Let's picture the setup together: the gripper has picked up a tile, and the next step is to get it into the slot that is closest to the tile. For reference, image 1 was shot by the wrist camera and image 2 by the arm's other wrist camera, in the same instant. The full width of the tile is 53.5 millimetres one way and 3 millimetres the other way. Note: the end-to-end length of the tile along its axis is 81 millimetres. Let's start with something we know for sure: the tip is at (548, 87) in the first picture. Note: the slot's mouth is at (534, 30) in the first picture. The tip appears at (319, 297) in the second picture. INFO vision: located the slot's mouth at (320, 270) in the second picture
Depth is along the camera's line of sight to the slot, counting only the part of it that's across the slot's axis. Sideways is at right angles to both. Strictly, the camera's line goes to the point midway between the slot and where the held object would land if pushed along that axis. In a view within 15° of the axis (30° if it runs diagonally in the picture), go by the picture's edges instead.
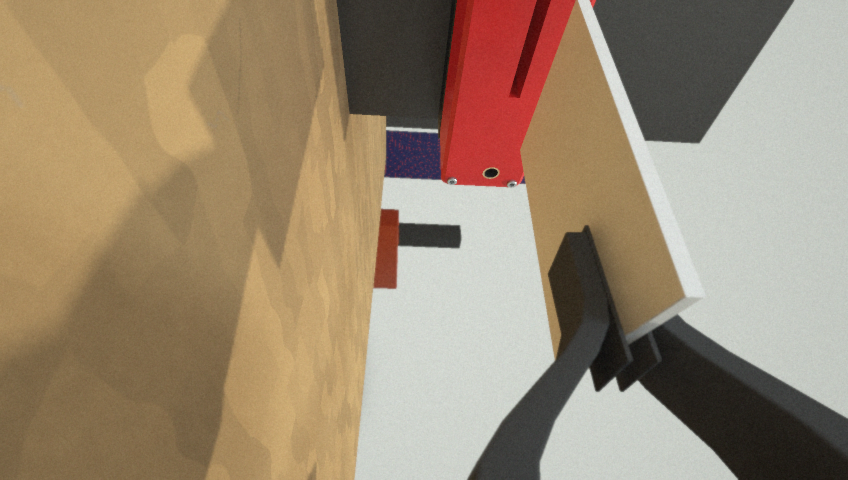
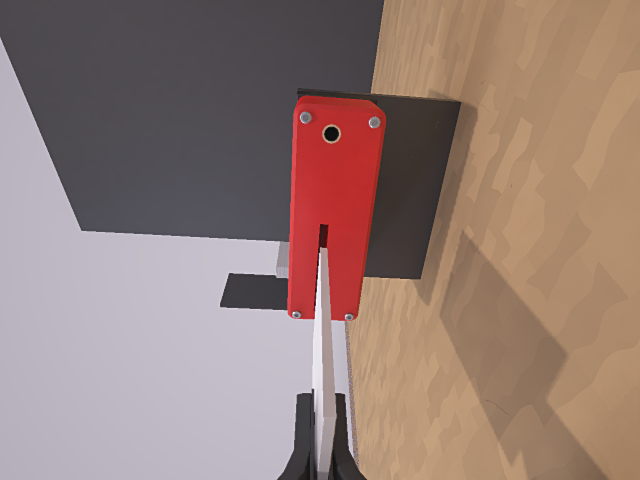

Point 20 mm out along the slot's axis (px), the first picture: (543, 66)
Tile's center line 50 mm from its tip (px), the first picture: (580, 222)
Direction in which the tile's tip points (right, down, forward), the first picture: [0.00, -0.85, 0.53]
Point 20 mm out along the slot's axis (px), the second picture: (321, 292)
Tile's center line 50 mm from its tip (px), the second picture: (320, 386)
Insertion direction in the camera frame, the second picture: [-0.02, -0.45, 0.89]
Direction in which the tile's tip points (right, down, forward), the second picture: [-0.02, -0.45, 0.89]
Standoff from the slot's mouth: 27.0 mm
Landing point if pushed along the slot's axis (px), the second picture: (319, 267)
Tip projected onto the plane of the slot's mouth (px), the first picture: (535, 36)
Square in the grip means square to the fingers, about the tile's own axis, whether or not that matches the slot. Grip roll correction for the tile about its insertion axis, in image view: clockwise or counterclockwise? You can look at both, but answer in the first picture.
counterclockwise
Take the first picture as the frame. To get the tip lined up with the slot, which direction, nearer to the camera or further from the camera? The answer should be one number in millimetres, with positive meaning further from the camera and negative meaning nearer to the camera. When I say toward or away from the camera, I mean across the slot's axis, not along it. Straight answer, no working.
-2.4
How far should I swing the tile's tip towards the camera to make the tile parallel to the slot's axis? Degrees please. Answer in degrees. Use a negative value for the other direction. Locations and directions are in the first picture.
0
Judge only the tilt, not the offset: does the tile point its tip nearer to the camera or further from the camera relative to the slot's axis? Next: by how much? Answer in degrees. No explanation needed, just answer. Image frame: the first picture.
0 deg
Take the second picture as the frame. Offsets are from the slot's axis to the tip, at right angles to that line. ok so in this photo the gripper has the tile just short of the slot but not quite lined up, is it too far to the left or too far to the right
too far to the left
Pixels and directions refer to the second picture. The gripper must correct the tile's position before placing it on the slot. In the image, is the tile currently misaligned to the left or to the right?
To the left
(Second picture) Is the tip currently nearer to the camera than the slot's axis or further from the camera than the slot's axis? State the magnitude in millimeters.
Nearer, 2.2 mm
